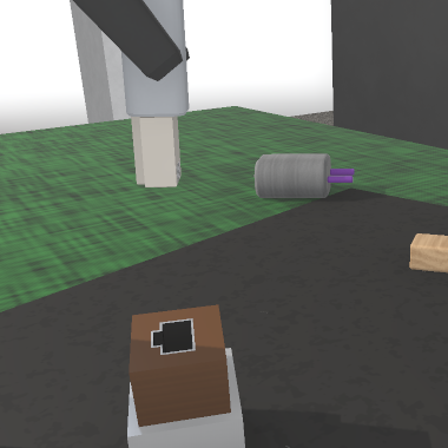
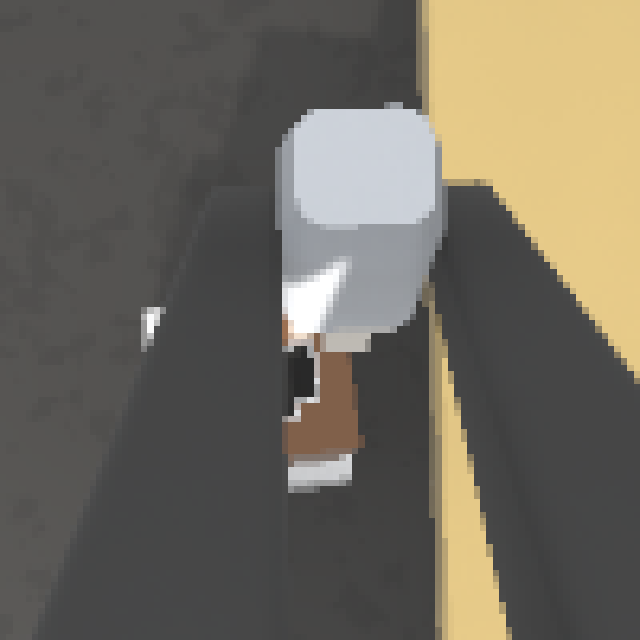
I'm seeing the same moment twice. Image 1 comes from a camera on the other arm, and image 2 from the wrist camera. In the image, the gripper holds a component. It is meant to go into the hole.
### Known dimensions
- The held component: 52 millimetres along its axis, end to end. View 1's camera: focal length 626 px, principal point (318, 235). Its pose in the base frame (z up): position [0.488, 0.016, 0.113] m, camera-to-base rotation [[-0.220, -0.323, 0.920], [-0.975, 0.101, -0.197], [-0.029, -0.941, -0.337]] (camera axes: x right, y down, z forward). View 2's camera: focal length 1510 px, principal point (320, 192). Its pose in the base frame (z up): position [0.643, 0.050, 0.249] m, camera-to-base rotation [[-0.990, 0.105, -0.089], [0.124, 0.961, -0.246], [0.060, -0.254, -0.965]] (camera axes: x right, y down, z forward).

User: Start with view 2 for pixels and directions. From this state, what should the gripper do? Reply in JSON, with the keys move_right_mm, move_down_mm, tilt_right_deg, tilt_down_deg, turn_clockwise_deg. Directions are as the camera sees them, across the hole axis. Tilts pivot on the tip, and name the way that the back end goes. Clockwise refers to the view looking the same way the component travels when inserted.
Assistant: {"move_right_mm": -0.3, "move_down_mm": 1.5, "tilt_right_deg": 11, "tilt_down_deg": 1, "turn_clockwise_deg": -6}
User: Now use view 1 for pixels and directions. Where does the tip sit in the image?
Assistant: (163, 181)
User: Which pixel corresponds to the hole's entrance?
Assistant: (177, 336)
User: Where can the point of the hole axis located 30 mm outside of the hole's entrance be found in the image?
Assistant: (163, 232)
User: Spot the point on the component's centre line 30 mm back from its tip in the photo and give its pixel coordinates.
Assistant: (153, 40)
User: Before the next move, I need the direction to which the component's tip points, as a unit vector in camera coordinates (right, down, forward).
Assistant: [0.00, 0.95, 0.30]
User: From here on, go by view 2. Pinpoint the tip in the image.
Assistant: (342, 305)
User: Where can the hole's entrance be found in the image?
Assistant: (270, 375)
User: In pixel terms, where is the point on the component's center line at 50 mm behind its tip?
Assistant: (363, 173)
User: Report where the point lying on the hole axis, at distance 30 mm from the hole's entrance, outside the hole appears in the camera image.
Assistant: (316, 337)
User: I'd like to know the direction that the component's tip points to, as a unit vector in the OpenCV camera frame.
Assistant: [-0.02, 0.29, 0.96]
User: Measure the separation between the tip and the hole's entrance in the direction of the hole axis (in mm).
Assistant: 42.9 mm
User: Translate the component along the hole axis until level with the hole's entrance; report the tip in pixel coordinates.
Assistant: (272, 365)
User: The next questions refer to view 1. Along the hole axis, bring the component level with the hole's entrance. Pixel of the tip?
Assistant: (182, 336)
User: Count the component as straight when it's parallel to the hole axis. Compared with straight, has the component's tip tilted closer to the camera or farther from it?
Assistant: Closer to the camera.
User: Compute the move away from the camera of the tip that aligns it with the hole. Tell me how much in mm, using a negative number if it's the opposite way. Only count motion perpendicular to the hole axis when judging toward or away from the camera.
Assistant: 0.5
